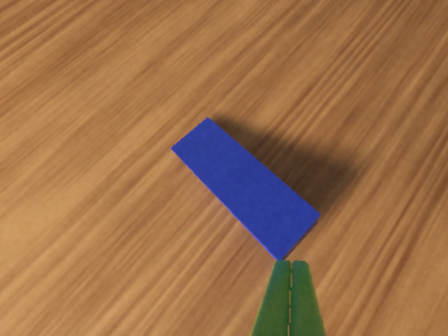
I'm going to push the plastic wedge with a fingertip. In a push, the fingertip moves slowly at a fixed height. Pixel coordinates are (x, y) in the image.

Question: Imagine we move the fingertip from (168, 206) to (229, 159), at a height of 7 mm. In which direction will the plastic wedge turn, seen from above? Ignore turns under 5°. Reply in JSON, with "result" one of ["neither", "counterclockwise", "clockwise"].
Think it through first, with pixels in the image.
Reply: In the image, it goes mostly right.
The center of mass is at (254, 196).
The push's line passes above the center of mass.
Pushing right, above the center of mass, turns it clockwise.
Answer: {"result": "clockwise"}
